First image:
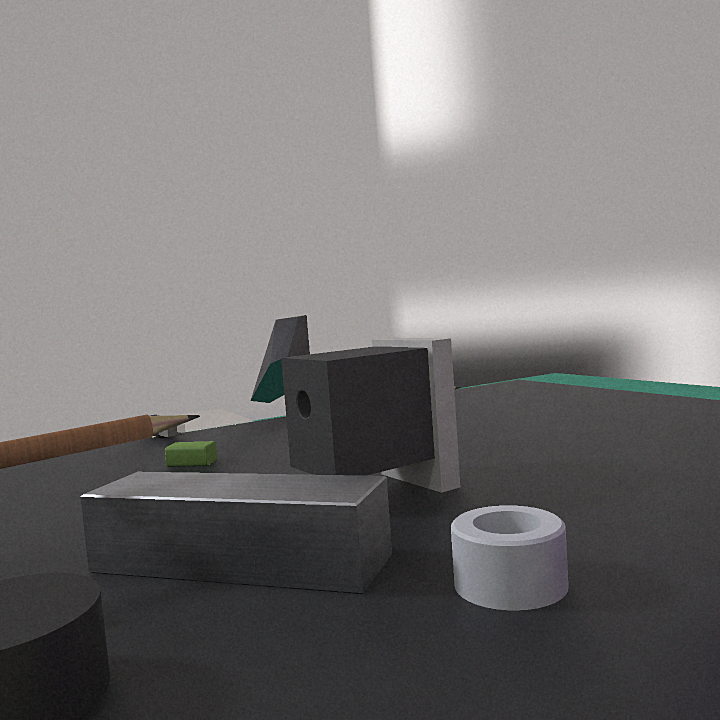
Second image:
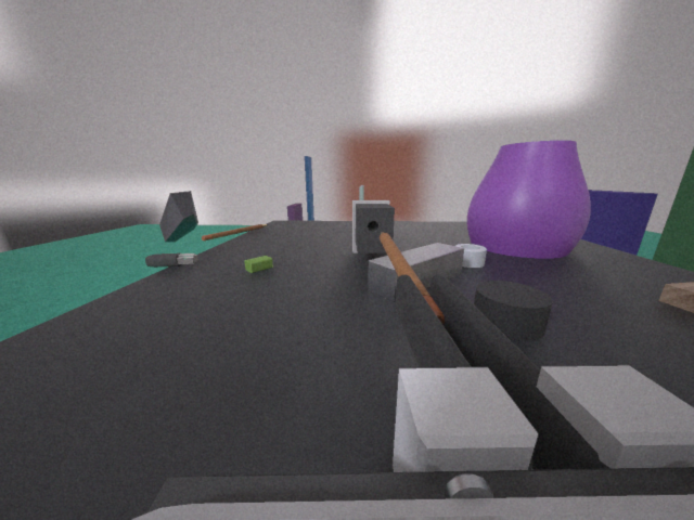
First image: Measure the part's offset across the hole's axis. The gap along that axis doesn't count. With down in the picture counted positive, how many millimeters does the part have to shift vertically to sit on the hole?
2.1 mm
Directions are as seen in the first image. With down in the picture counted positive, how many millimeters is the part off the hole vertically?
-2.1 mm
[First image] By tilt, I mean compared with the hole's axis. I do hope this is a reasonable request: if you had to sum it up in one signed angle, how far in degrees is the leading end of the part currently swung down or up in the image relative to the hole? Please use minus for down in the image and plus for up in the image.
+2°
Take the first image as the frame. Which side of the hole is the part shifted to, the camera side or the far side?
The camera side, 2.6 mm.
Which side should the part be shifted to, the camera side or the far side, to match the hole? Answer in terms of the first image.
The far side, 2.6 mm.
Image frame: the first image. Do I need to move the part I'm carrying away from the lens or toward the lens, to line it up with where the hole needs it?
I need to move it away from the lens.
